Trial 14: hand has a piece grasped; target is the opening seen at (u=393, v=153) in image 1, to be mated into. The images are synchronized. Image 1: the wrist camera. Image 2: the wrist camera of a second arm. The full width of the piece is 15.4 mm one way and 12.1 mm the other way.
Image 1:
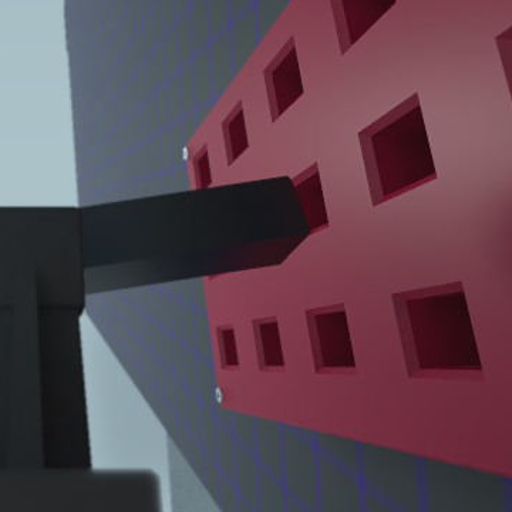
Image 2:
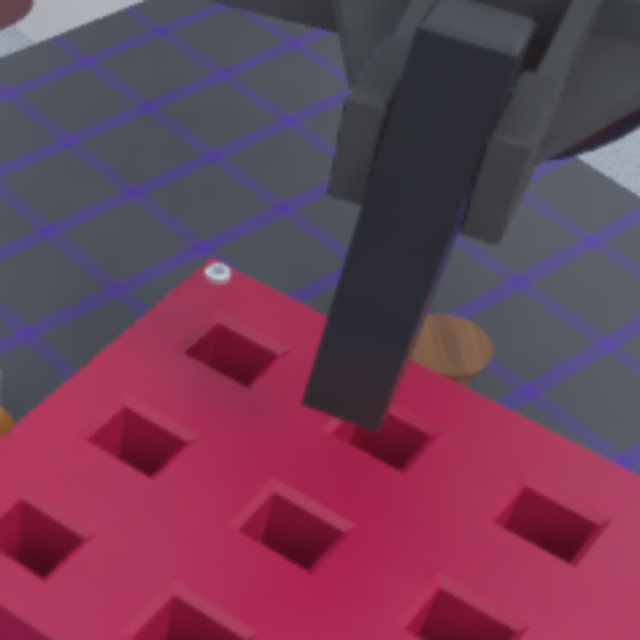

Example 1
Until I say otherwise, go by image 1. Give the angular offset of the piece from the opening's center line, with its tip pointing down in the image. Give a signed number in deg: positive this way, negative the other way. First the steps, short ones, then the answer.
Tip at (288, 221)
30 mm back along its center line: (136, 244)
If it were straight, that would be at (134, 231)
The difference has a component of 12.6 px down in the image
At about 5.15 px/mm, that's 12.6 / 5.15 = 2.4 mm
Its tail end leans asin(2.4 / 30) = 5° that way, so its tip points up in the image
Final answer: -5
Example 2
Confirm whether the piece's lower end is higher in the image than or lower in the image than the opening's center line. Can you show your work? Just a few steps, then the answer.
Tip at (288, 221), opening at (393, 153)
Gap along the axis ≈ 23.7 mm
Pushed straight in, it lands at (408, 212)
Its miss has a component of 60.3 px down in the image
Scale that way ≈ 5.06 px/mm
Offset = 60.3 / 5.06 = 11.9 mm
Final answer: lower
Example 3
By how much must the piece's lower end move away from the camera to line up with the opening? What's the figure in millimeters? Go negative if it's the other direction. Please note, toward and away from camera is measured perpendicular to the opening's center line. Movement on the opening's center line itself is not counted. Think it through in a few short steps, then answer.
Image 1: tip at (288, 221), opening at (393, 153)
Image 2: tip at (347, 404), opening at (292, 525)
Let g be the gap along the axis, d the offset away from image 1's camera, and s the offset downward in image 1
s ≈ 11.9 mm
In image 1 it looks 17.5 mm out along the axis: 0.84 g + 0.54 d - 0.03 s = 17.5
In image 2 it looks 24.8 mm out along the axis: 0.68 g - 0.43 d + 0.59 s = 24.8
Solving: g = 23.7 mm, d = -3.8 mm
Final answer: 3.8
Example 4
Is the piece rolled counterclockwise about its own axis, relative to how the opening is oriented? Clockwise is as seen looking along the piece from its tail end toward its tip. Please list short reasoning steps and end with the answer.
Across its tip, its midline runs from (279, 197) to (297, 245)
Matched to the opening, that would run from (281, 195) to (294, 246)
So it's rolled about 12° counterclockwise
Final answer: yes
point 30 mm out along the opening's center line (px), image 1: (244, 163)
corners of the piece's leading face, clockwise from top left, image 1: (292, 181), (311, 230), (284, 258), (268, 213)
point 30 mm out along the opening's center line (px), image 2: (322, 416)
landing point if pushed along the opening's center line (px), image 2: (322, 488)
